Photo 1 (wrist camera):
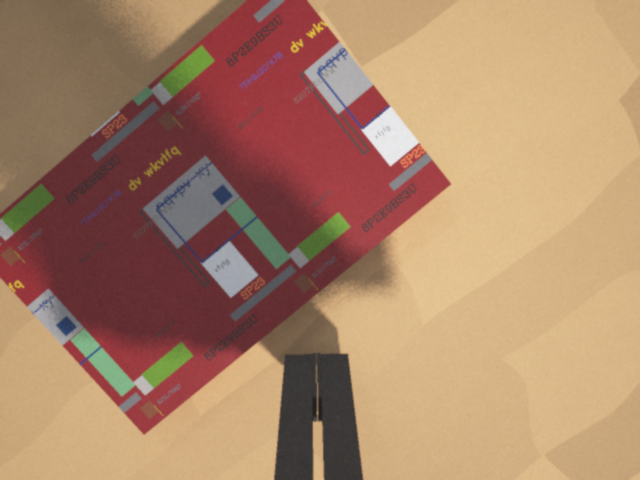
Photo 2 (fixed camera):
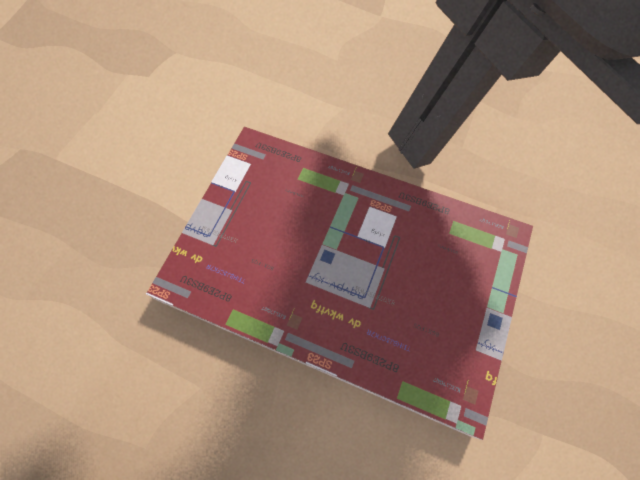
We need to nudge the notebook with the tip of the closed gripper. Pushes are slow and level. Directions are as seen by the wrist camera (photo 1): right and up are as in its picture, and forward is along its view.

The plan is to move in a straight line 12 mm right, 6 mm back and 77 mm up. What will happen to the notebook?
It slides, and turns counterclockwise by about 25° (seen from above).

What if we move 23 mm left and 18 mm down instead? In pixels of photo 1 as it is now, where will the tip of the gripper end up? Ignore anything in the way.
(260, 408)
